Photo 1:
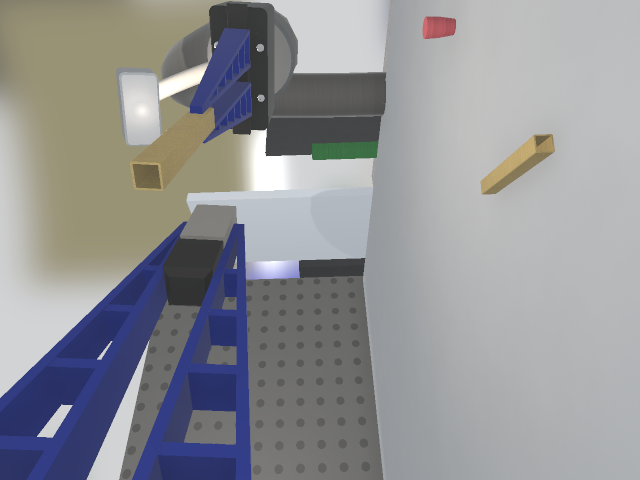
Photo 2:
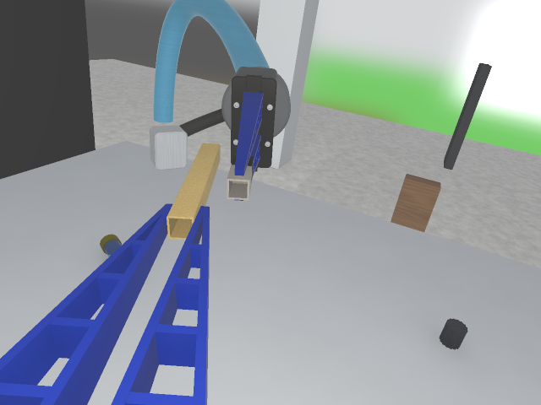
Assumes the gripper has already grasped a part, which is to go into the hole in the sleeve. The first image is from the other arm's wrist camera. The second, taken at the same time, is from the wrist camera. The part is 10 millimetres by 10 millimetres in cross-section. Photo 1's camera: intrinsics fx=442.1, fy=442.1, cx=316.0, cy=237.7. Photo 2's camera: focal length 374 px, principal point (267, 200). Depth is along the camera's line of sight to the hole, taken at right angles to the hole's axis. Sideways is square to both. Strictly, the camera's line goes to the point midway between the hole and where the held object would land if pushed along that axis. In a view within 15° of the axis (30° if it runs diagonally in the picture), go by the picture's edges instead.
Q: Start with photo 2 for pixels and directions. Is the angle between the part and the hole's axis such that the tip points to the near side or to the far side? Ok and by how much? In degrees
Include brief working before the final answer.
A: Tip at (211, 152)
50 mm back along its center line: (194, 193)
If it were straight, that would be at (192, 192)
The difference has a component of 0.6 px to the far side
At about 2.01 px/mm, that's 0.6 / 2.01 = 0.3 mm
Its back end leans asin(0.3 / 50) = 0° that way
Answer: 0°
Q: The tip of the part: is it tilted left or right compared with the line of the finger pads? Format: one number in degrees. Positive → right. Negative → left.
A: -2
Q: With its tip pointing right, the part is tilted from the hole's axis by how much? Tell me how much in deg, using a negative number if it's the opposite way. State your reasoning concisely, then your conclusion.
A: Tip at (211, 152)
50 mm back along its center line: (194, 193)
If it were straight, that would be at (192, 192)
The difference has a component of 2.4 px right
At about 2.34 px/mm, that's 2.4 / 2.34 = 1.0 mm
Its back end leans asin(1.0 / 50) = 1° that way, so its tip points left
Answer: -1
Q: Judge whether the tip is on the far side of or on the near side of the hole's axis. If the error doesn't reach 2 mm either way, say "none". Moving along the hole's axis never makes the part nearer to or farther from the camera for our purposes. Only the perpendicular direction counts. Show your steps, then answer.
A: Photo 2: tip at (211, 152), hole at (238, 189)
Photo 1: tip at (146, 176), hole at (217, 222)
Let g be the gap along the axis, d the offset away from photo 2's camera, and s the offset to the right in photo 2
s ≈ -21.0 mm
In photo 2 it looks -17.0 mm out along the axis: 0.45 g + 0.89 d + 0.1 s = -17.0
In photo 1 it looks -26.9 mm across the axis (right is positive): 0.77 d + 0.64 s = -26.9
Solving: g = 1.5 mm, d = -17.5 mm
Answer: near side
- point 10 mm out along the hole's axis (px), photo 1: (223, 209)
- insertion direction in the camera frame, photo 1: [-0.01, 0.50, -0.86]
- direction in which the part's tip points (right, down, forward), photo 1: [-0.02, 0.49, -0.87]
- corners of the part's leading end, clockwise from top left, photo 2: (201, 143), (220, 144), (220, 161), (202, 160)
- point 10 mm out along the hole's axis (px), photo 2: (236, 197)
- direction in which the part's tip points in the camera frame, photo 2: [0.01, -0.48, 0.88]
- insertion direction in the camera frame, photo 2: [0.03, -0.46, 0.89]
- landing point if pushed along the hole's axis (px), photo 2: (211, 151)
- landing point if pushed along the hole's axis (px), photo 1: (145, 178)
